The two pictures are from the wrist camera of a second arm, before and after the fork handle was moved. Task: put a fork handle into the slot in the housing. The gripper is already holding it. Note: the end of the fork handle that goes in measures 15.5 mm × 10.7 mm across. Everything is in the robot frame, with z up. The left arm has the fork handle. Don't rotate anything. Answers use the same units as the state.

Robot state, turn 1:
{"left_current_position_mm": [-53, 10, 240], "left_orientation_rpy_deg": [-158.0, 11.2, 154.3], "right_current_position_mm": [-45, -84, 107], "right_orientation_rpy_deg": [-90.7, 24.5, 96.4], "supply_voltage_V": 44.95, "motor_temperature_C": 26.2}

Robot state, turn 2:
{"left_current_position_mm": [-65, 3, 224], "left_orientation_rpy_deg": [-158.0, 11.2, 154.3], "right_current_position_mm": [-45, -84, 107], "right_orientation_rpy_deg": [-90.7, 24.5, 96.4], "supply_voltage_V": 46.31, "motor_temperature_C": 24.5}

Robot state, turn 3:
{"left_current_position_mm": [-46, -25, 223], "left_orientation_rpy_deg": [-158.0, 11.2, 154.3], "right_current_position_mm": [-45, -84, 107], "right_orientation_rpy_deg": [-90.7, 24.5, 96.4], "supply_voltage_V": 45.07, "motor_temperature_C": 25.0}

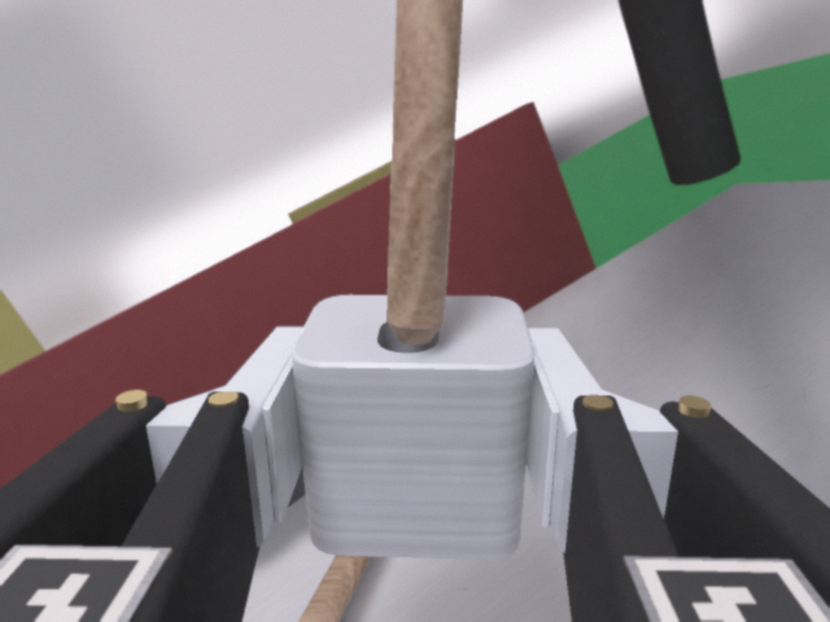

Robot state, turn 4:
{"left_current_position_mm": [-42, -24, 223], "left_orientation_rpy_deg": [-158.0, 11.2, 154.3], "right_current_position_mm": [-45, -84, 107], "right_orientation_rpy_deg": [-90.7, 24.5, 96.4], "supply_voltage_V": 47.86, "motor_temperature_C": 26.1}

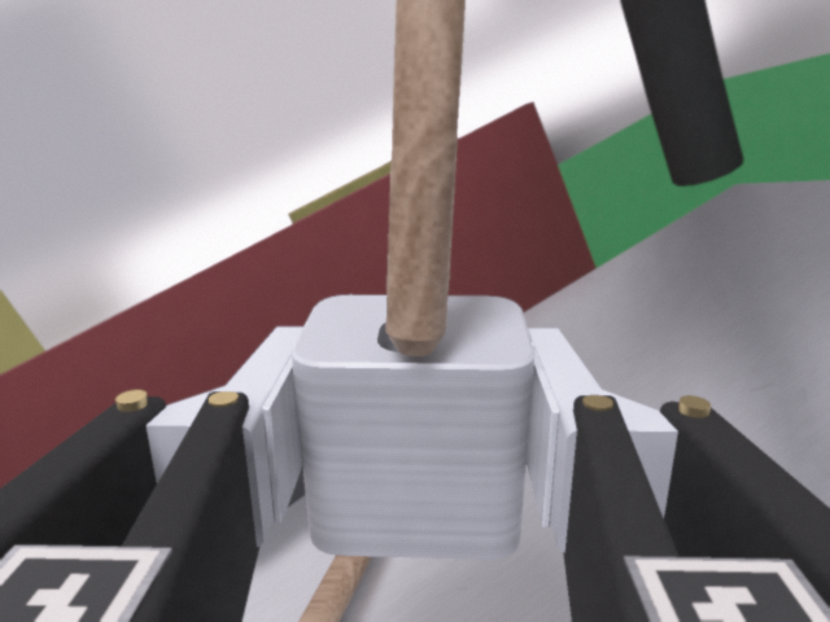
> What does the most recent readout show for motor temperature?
26.1 C
